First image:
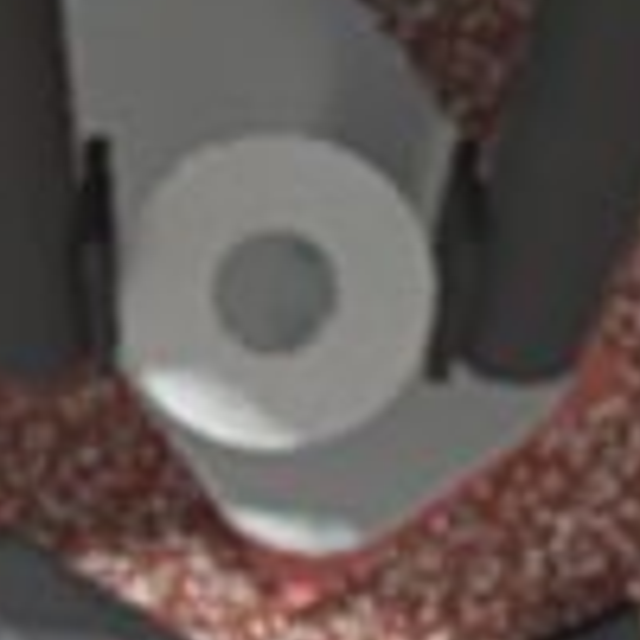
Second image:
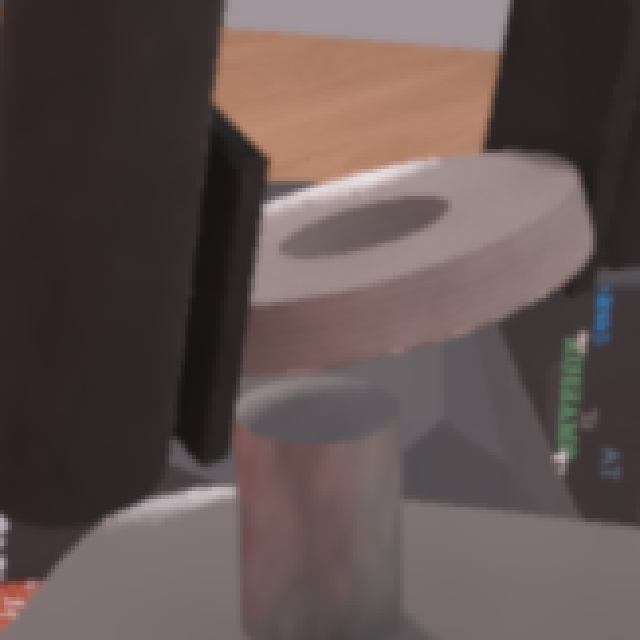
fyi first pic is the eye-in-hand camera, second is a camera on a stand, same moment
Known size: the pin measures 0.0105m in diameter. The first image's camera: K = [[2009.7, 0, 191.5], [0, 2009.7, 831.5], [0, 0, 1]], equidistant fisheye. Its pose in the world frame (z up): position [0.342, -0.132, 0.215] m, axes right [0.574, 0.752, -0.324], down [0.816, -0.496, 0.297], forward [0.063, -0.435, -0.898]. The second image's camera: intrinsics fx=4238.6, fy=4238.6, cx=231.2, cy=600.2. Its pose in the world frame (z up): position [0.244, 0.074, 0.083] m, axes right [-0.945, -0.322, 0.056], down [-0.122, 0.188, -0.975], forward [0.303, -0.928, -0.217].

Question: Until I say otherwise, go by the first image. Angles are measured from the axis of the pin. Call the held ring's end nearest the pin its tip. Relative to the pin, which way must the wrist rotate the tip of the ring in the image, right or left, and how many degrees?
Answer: Right, 7 degrees

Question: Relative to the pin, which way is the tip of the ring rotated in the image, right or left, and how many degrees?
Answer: Left, 7 degrees

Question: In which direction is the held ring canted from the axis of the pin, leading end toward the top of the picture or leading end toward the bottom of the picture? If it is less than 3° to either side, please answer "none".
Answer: Up

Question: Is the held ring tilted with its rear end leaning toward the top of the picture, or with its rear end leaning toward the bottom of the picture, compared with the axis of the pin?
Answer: Down

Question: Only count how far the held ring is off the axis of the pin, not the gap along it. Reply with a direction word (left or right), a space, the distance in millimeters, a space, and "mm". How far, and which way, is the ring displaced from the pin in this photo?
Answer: left 4.0 mm

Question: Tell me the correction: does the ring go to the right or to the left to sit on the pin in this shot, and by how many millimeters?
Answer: To the right, 4.0 millimeters

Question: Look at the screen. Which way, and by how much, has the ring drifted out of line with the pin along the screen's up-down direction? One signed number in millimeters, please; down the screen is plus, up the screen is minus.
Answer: -1.6 mm

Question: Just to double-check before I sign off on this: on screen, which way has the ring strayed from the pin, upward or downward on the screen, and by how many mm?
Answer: Upward, 1.6 mm
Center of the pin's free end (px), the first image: (324, 311)
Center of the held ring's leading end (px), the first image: (273, 286)
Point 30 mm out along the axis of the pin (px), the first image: (299, 275)
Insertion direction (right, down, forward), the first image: [0.13, -0.16, 0.98]
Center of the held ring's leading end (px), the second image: (382, 297)
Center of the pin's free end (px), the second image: (317, 409)
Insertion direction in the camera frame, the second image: [0.03, 0.90, 0.44]
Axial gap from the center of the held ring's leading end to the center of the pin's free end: 0.71 cm
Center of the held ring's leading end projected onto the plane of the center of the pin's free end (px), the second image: (383, 401)
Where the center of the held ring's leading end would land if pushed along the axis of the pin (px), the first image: (280, 294)

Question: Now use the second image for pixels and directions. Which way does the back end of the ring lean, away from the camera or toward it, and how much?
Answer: Away from the camera, 7 degrees.
